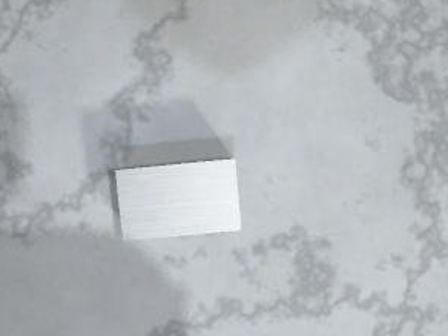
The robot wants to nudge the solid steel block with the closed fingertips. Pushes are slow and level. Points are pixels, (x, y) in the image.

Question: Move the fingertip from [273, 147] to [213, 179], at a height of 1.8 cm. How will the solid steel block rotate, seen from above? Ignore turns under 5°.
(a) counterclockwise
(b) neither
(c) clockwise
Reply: b

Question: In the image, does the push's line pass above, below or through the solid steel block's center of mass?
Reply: Through it

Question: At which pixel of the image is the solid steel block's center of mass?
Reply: [179, 198]

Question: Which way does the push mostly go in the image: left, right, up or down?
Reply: left
